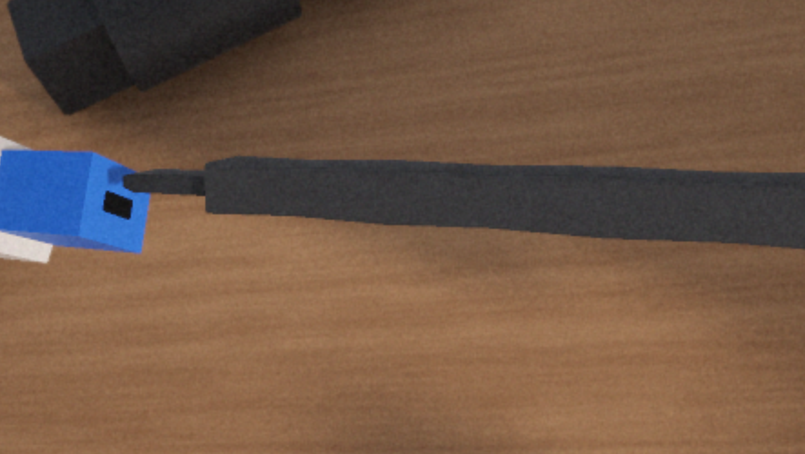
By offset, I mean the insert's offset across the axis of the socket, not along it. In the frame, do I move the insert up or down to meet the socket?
down

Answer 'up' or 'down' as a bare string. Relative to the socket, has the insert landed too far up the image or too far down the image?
up

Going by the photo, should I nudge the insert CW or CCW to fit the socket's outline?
Nudge it 20° CW.

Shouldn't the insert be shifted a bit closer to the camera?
No
